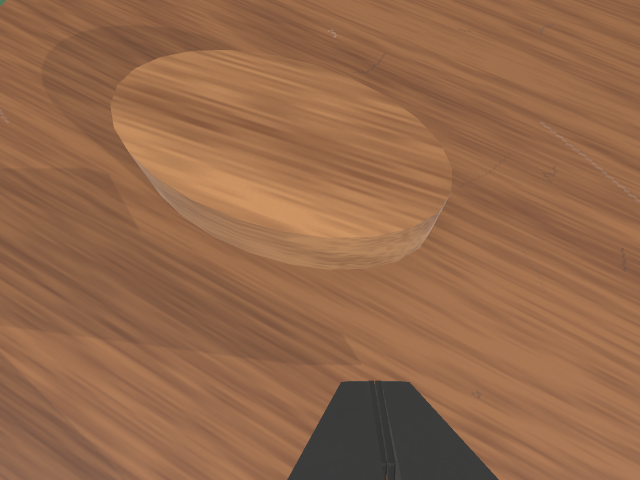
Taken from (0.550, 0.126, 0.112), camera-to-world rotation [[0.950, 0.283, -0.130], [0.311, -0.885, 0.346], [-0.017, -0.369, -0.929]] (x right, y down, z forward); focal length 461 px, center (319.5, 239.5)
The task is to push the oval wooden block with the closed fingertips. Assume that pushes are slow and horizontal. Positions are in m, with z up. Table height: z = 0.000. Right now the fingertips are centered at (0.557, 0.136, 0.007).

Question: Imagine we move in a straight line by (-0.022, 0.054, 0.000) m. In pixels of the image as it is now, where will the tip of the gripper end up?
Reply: (350, 156)

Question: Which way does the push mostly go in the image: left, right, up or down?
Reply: up

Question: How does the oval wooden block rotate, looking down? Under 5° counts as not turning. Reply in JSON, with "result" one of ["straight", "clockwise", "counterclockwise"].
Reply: {"result": "counterclockwise"}
